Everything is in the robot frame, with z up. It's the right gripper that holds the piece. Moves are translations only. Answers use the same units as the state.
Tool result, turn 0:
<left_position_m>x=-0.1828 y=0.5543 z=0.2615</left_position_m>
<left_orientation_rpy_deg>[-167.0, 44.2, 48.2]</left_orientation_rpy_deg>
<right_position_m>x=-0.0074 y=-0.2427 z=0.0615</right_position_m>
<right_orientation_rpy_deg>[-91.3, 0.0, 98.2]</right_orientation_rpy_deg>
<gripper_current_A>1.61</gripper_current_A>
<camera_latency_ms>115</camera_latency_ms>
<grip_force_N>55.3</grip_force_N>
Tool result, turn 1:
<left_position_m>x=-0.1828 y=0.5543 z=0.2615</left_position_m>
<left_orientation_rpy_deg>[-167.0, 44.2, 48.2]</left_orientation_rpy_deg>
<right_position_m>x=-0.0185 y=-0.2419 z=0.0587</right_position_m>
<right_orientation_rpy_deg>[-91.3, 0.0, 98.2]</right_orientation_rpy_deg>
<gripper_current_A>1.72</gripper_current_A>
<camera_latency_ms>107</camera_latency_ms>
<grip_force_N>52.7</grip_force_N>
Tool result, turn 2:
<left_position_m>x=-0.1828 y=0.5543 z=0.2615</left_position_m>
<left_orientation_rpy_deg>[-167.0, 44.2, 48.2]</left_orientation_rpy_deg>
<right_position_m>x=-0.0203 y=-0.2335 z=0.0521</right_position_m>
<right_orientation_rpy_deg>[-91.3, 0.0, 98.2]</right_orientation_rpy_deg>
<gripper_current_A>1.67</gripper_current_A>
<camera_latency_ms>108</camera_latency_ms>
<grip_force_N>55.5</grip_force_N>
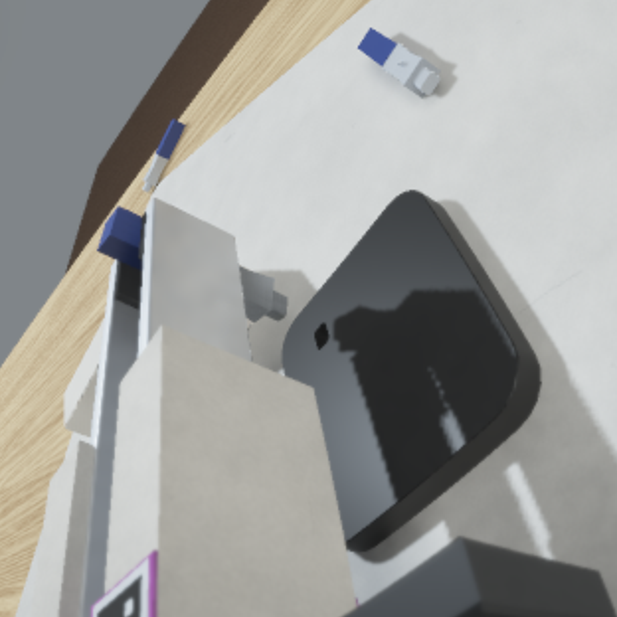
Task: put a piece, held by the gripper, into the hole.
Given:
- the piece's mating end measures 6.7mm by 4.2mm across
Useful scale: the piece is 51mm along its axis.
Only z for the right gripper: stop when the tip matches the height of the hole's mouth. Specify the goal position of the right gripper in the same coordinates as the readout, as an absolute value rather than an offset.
x=-0.0203 y=-0.2335 z=0.0406
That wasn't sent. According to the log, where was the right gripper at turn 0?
x=-0.0074 y=-0.2427 z=0.0615
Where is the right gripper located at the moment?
x=-0.0203 y=-0.2335 z=0.0521
